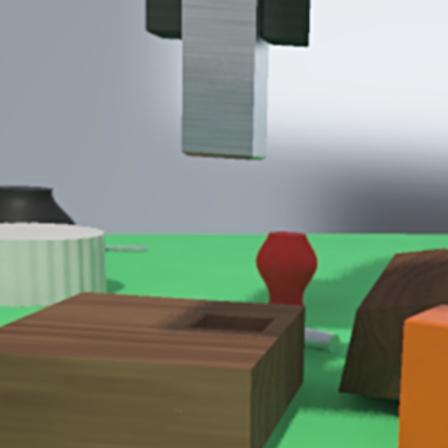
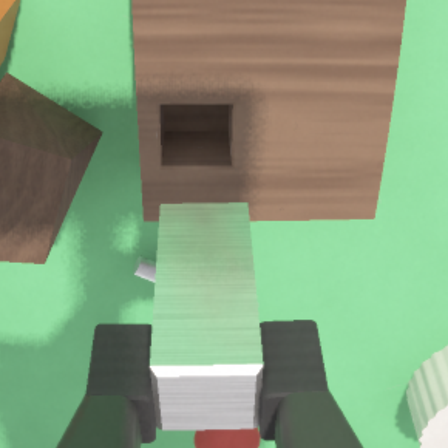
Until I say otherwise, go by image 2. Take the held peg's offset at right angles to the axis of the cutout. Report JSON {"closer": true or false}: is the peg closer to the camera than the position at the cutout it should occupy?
{"closer": true}

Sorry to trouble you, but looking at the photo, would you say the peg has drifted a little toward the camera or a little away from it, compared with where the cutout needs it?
toward

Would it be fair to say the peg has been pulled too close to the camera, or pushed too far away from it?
pulled

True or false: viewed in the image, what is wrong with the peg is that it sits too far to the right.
True

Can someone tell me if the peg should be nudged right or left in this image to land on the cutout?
It should be nudged left.

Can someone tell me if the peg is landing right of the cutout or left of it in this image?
It's landing right of it.

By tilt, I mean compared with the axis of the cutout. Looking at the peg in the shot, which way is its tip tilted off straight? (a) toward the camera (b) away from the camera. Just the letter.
a
